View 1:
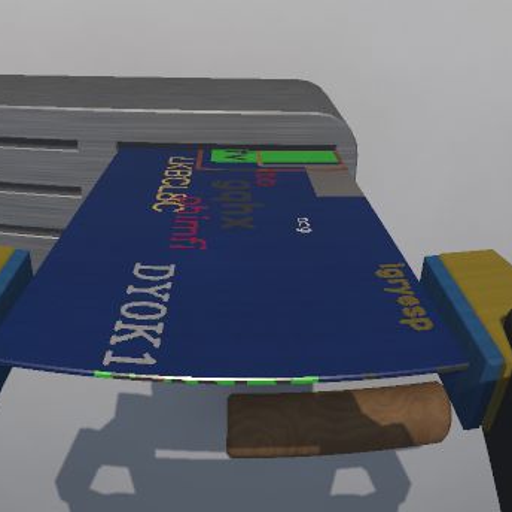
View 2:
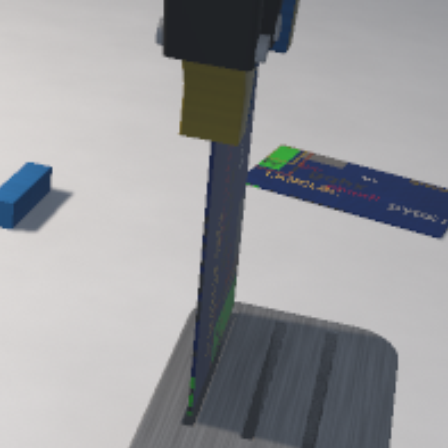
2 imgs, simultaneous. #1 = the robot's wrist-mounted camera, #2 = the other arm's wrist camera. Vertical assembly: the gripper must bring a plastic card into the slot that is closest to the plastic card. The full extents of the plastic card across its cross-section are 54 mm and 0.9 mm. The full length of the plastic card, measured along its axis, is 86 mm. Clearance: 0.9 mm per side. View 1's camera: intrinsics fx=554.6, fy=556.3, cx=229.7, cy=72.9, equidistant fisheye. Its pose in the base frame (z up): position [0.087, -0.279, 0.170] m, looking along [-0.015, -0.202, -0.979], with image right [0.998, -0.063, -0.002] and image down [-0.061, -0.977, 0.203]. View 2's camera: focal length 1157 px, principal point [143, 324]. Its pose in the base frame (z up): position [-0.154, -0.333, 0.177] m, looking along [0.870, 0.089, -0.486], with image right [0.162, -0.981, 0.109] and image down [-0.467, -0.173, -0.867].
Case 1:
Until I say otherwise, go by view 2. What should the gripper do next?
Swing the plastic card's tail end 3 degrees right, pivoting on its tip. Then guide it straight in.
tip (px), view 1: [228, 151]
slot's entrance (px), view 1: [226, 149]
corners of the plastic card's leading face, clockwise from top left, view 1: [125, 147], [330, 150], [330, 153], [126, 150]
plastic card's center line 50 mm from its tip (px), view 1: [226, 238]
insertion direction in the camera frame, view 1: [0.00, -0.20, 0.98]
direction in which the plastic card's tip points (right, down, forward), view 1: [0.00, -0.15, 0.99]
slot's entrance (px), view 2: [211, 362]
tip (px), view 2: [212, 356]
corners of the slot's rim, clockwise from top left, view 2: [227, 309], [237, 311], [193, 426], [181, 423]
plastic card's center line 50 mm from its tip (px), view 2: [231, 154]
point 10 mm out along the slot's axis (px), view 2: [217, 325]
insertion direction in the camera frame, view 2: [-0.11, 0.87, 0.49]
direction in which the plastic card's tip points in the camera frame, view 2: [-0.05, 0.88, 0.48]
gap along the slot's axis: 1 mm
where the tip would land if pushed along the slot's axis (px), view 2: [211, 361]
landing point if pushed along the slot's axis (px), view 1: [228, 149]
